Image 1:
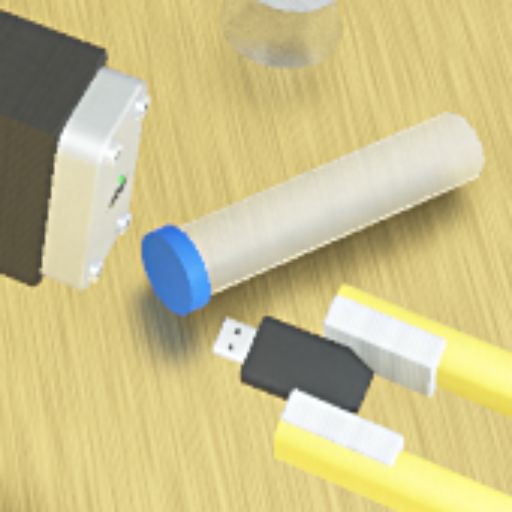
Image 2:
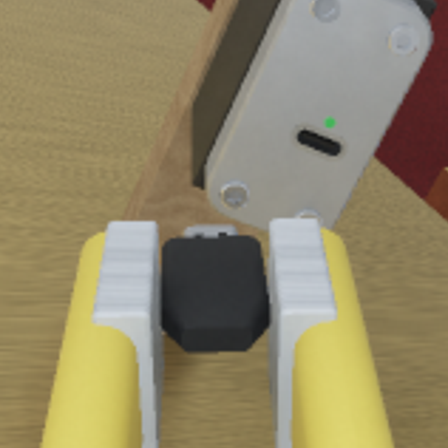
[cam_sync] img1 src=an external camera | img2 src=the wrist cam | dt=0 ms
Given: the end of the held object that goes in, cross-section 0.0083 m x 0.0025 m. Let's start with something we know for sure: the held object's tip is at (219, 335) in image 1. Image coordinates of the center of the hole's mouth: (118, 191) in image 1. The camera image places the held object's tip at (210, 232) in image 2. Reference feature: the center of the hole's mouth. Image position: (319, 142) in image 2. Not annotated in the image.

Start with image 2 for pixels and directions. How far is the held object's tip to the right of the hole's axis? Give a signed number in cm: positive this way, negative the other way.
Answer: -2.0

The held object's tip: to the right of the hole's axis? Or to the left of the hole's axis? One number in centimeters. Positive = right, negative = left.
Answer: -2.0

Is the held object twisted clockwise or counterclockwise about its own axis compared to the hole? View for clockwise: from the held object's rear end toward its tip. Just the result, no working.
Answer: Counterclockwise

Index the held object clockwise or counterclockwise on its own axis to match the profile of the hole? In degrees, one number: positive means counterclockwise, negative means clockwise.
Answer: -24.1

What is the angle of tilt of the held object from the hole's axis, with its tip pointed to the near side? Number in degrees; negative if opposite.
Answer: -0.8

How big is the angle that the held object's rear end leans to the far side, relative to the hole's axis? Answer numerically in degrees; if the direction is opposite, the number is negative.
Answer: -0.8
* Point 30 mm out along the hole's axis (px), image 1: (254, 245)
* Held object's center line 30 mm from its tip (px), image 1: (360, 390)
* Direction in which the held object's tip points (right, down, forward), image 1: [-0.86, -0.33, 0.39]
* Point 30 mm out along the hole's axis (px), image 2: (340, 217)
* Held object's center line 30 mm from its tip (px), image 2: (216, 335)
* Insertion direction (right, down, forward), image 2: [-0.03, -0.48, 0.88]
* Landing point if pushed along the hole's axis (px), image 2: (207, 154)
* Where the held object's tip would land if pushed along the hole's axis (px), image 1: (80, 278)
